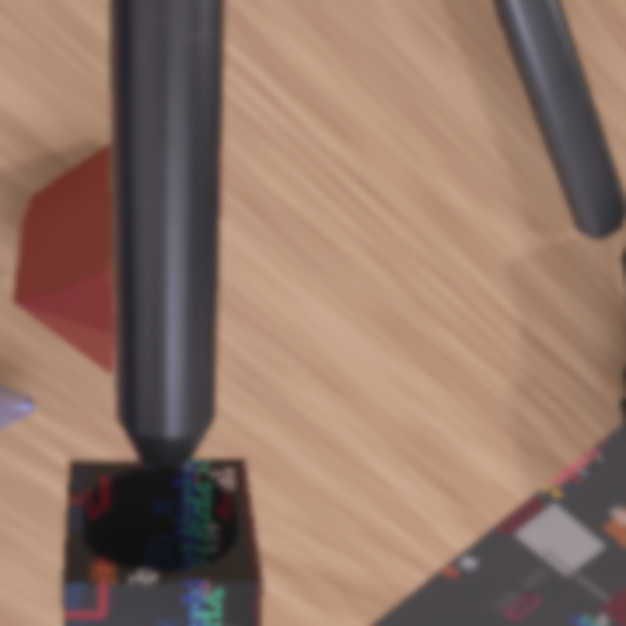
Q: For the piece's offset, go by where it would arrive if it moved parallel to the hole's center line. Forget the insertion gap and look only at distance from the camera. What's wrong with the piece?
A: Too far from the camera.
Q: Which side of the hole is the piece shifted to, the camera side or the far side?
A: The far side, 1.1 mm.
